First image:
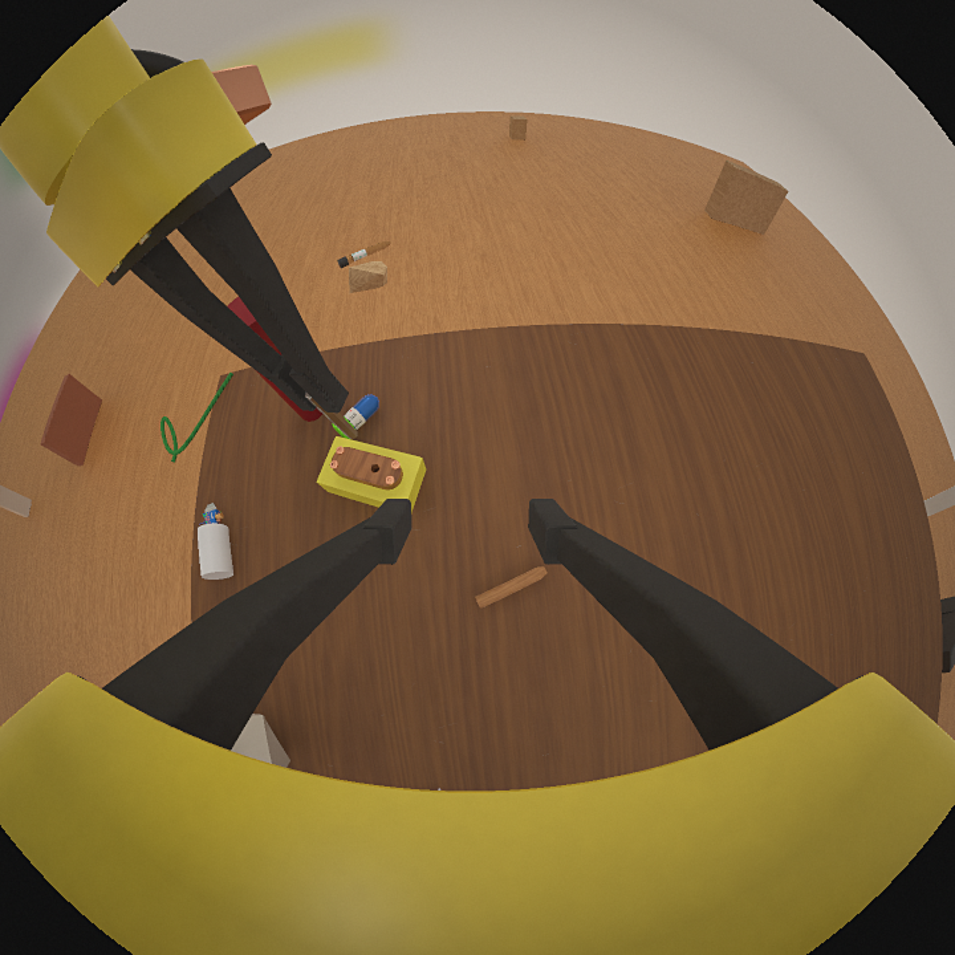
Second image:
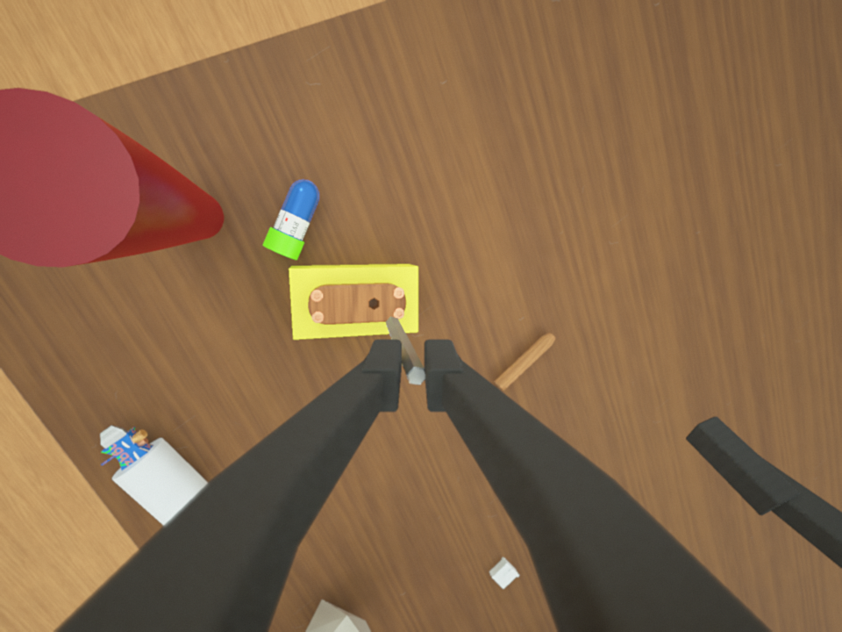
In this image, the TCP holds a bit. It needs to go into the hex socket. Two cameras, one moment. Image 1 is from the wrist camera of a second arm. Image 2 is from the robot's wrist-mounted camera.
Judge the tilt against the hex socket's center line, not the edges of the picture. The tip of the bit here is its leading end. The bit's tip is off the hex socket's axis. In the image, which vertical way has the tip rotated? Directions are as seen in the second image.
Up
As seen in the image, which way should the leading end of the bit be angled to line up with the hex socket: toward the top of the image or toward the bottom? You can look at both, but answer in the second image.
bottom
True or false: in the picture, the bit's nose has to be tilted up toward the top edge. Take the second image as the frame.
False
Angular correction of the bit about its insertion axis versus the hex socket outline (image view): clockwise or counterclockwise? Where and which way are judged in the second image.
clockwise
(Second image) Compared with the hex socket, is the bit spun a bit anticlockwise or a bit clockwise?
anticlockwise
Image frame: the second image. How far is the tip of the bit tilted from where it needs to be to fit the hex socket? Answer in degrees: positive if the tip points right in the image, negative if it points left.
+3°
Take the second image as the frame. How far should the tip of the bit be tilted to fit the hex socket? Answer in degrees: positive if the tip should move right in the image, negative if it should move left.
-3°
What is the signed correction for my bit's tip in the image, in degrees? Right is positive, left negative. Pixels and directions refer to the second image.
-3°
